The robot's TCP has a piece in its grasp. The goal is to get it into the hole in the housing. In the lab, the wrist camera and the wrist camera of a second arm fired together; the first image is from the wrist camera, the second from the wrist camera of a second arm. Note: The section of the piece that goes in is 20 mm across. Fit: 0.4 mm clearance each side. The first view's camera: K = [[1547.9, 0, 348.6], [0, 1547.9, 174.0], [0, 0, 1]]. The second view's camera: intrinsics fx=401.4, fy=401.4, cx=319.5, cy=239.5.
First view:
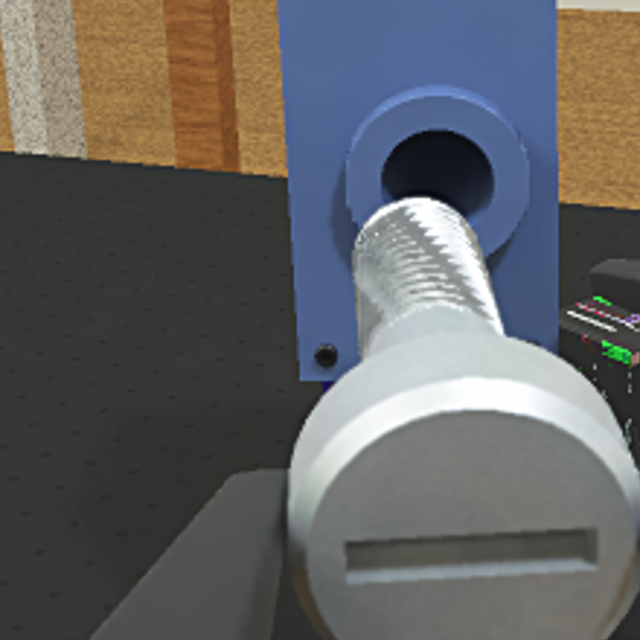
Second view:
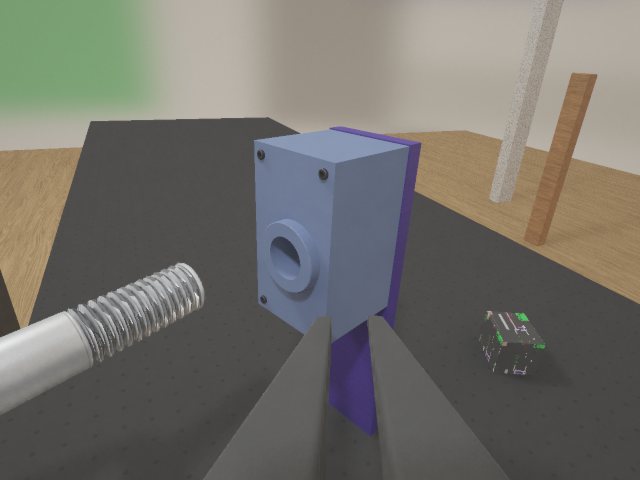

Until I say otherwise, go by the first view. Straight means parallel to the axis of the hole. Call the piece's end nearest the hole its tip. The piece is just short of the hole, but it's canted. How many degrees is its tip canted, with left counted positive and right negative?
+4.8°
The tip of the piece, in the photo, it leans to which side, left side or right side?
left
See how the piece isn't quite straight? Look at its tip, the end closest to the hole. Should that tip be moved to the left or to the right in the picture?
Right
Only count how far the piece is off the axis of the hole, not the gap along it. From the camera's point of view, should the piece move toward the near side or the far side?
Toward the far side.
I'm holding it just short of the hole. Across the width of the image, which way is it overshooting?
To the left.
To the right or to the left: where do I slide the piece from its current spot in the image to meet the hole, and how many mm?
To the right, 3 mm
